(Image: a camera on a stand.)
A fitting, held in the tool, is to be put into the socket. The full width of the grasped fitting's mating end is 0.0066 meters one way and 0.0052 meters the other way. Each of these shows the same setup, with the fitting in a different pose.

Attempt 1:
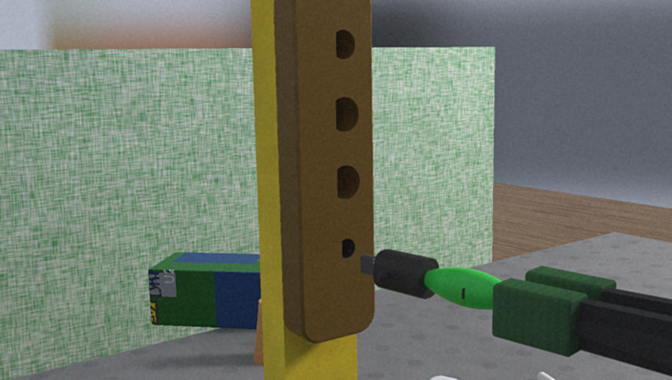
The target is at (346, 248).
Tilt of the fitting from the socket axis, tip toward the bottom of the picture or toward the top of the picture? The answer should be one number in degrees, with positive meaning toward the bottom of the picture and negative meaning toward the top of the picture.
4
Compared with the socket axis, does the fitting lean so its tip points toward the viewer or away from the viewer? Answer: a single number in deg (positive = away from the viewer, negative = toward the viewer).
-11
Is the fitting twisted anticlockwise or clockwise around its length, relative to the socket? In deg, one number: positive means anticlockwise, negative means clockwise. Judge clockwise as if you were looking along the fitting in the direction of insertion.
0
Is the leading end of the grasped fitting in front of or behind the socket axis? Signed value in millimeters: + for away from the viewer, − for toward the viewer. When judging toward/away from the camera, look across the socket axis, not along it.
1.5
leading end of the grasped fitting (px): (363, 263)
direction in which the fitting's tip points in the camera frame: [-0.72, -0.11, 0.69]

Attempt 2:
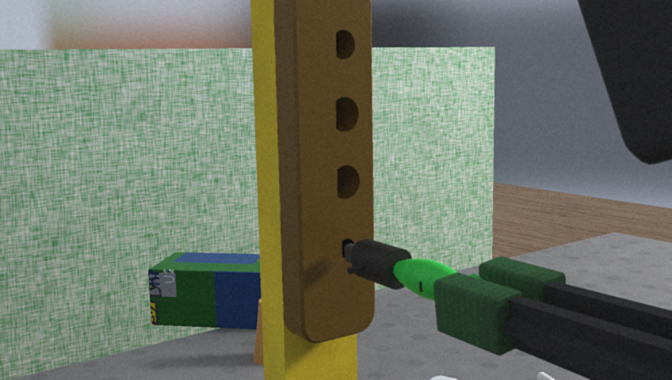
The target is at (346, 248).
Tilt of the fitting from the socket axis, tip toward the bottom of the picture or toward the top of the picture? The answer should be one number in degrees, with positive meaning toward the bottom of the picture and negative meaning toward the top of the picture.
0
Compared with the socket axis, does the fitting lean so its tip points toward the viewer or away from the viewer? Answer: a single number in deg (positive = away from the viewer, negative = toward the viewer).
0
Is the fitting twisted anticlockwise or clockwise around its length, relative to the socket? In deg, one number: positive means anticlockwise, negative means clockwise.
6
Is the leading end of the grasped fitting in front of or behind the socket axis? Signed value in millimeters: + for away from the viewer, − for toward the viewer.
-0.9
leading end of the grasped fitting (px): (349, 252)
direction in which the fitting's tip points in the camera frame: [-0.56, -0.12, 0.82]

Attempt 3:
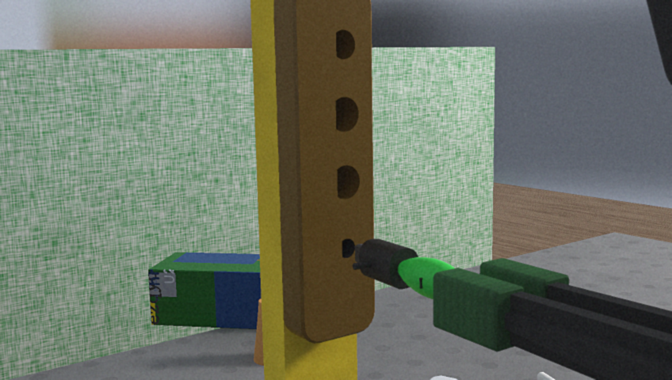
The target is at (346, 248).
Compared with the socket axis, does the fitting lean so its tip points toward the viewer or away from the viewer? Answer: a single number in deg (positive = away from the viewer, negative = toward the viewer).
5
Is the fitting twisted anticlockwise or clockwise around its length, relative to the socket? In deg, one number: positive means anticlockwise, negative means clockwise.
0
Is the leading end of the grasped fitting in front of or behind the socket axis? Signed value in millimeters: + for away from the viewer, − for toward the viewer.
0.1
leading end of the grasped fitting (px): (359, 252)
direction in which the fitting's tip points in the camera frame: [-0.48, -0.11, 0.87]

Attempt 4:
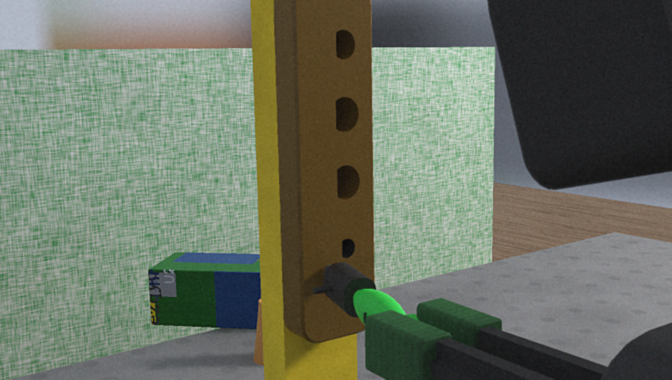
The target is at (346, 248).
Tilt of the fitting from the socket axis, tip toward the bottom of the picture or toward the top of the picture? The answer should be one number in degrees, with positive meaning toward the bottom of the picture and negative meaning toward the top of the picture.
-7
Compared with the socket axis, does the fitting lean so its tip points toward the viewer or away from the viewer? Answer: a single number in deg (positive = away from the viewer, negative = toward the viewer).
11
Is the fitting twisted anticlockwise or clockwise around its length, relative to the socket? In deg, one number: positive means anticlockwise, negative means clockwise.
0
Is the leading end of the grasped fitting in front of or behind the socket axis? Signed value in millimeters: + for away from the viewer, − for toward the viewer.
-4.1
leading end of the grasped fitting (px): (329, 273)
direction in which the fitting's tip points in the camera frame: [-0.36, -0.17, 0.92]

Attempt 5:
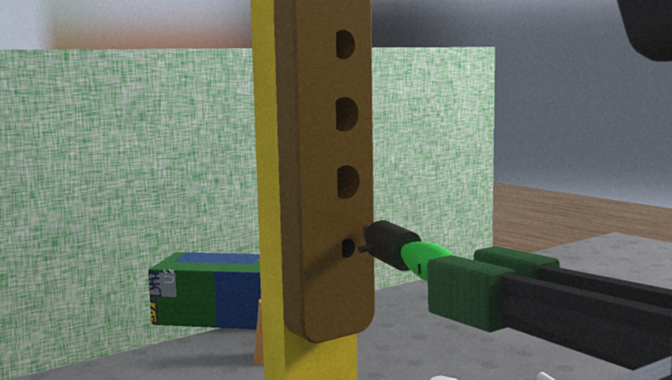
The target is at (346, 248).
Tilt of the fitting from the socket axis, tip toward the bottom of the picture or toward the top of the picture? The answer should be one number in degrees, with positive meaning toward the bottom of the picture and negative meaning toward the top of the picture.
-5
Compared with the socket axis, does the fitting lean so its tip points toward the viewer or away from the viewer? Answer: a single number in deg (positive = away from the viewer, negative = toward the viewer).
8
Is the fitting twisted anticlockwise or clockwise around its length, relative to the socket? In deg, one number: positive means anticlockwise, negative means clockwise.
5
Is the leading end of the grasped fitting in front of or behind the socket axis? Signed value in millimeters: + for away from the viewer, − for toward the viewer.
5.8
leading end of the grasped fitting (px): (368, 232)
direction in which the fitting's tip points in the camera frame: [-0.42, -0.17, 0.89]

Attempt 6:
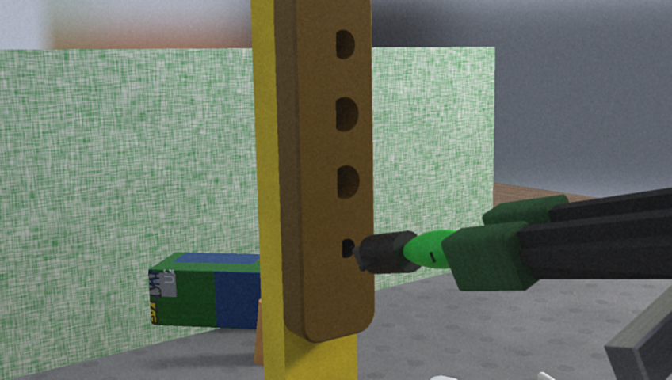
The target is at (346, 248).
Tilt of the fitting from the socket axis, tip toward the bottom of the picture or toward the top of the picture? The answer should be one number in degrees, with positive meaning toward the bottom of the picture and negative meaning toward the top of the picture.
13
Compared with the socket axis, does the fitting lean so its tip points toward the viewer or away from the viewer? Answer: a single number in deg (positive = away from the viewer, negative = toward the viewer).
5
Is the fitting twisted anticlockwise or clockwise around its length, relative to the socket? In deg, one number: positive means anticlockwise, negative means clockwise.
17
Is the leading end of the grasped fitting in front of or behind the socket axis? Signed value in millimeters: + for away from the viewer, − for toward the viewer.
-0.7
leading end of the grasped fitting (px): (358, 255)
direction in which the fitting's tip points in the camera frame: [-0.55, 0.11, 0.83]

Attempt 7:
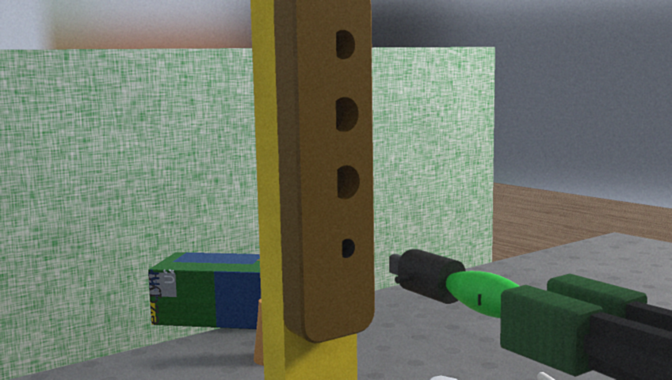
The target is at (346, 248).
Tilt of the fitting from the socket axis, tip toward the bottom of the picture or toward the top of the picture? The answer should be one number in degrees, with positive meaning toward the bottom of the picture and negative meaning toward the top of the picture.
0
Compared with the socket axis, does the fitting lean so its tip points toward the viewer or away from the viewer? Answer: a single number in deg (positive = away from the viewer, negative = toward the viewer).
0
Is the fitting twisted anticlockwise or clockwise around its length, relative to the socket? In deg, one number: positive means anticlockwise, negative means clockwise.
0
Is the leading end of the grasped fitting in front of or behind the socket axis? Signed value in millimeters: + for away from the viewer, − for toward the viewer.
0.0
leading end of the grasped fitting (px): (393, 263)
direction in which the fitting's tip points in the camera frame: [-0.56, -0.12, 0.82]

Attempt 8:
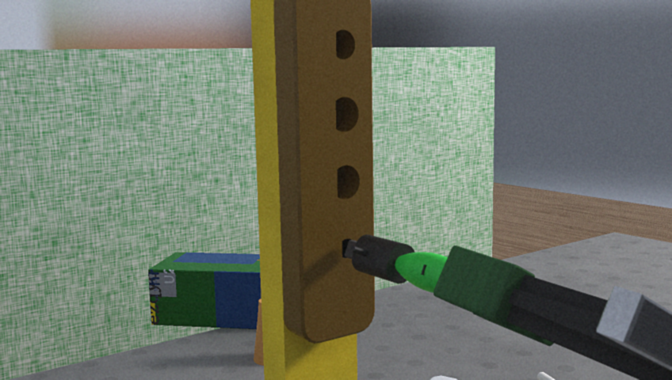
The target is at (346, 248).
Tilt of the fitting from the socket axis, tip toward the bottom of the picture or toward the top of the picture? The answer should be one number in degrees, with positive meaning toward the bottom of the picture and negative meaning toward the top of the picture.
1
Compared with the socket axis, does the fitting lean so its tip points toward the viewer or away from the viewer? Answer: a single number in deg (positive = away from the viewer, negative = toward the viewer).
0
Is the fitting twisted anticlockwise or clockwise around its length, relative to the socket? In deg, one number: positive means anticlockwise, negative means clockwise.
-23
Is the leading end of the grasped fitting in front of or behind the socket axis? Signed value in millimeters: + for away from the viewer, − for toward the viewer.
0.0
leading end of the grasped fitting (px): (350, 249)
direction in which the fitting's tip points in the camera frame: [-0.57, -0.10, 0.82]
